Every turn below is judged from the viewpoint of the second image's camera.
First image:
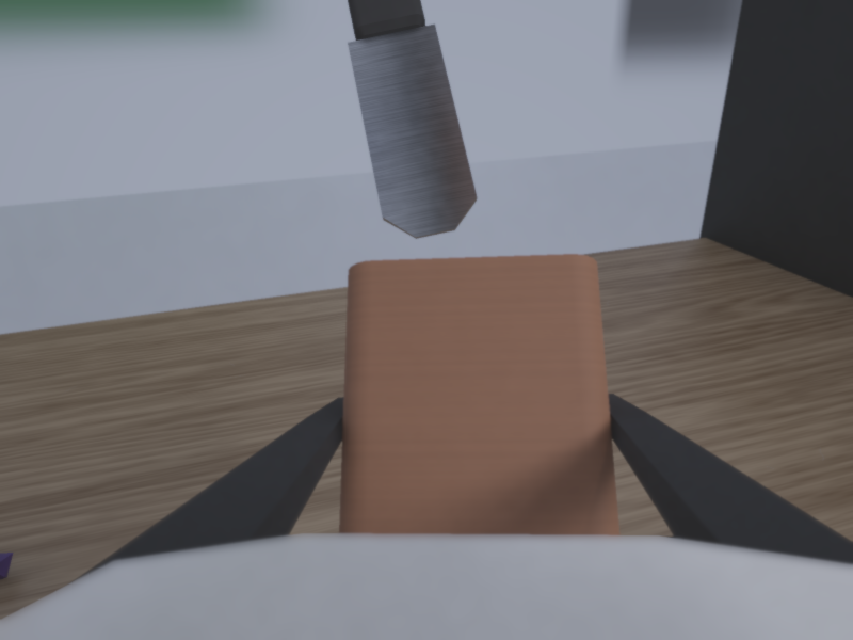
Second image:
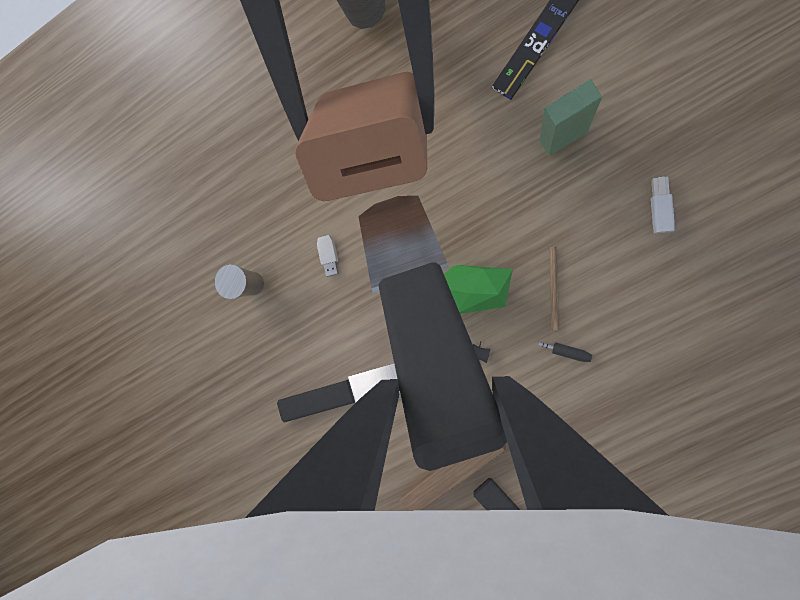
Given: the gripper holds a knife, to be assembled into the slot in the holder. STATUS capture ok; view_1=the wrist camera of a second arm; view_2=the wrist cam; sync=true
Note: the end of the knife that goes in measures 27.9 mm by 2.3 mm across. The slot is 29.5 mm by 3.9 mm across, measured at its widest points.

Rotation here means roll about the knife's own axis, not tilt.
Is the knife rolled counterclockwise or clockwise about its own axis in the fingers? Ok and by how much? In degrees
Counterclockwise, 12 deg

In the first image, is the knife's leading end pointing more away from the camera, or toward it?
Toward

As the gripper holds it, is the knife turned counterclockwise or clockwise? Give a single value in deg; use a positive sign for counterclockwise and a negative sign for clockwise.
12
